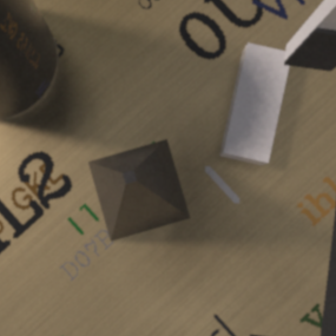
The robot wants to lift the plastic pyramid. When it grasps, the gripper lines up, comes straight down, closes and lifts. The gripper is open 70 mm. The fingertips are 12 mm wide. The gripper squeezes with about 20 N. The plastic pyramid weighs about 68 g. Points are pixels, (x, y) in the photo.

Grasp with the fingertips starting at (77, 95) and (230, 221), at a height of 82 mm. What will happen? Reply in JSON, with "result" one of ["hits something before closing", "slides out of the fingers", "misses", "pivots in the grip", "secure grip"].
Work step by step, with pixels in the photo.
Way in: clear.
The fingers overlap it by 13 mm from their tips.
They meet a corner or a slope.
That's too steep for friction to hold.
Answer: {"result": "slides out of the fingers"}
